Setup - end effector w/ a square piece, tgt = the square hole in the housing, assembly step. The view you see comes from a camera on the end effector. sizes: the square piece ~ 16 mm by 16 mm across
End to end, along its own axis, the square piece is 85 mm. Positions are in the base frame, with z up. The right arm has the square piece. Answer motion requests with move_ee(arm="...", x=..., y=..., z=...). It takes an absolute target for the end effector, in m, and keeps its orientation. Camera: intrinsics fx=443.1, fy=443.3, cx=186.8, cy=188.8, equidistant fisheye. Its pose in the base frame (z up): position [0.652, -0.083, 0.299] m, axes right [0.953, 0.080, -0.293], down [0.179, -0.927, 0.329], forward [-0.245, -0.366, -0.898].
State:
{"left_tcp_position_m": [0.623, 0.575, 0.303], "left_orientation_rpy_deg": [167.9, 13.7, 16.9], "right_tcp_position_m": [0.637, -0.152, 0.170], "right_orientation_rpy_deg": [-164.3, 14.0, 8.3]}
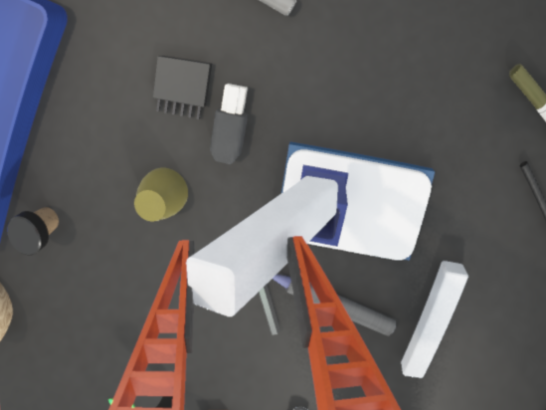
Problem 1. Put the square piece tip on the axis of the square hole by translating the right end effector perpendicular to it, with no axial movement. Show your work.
Now at [0.637, -0.152, 0.170]
Move by [0.003, -0.018, 0.000]
x: 0.637 + 0.003 = 0.640
y: -0.152 - 0.018 = -0.170
z: 0.170 + 0.000 = 0.170
=> move_ee(arm="right", x=0.640, y=-0.170, z=0.170)

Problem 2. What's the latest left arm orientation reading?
[167.9, 13.7, 16.9]

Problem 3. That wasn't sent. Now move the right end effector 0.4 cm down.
move_ee(arm="right", x=0.637, y=-0.152, z=0.166)
